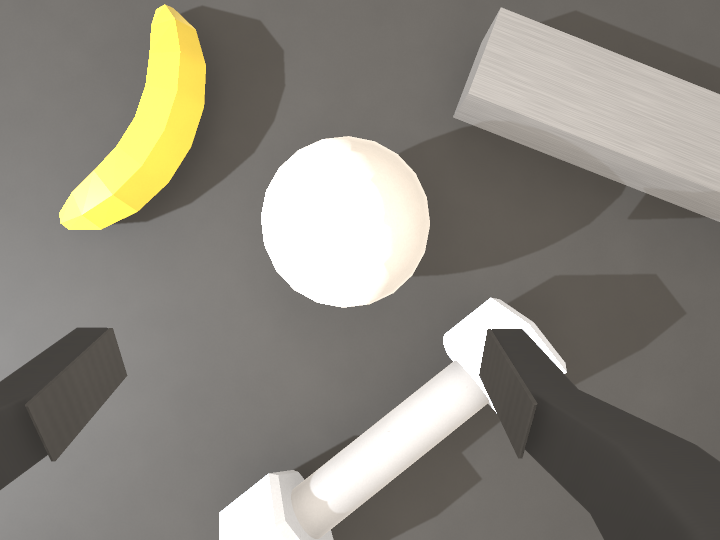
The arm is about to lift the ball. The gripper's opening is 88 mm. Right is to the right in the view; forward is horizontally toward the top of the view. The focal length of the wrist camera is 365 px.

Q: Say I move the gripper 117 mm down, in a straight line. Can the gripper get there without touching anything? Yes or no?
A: No

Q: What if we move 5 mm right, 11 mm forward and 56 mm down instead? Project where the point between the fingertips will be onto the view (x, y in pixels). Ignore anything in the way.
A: [334, 295]

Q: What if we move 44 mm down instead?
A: [319, 327]

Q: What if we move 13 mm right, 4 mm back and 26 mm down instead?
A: [356, 348]

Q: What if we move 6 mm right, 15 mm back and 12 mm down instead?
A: [329, 398]
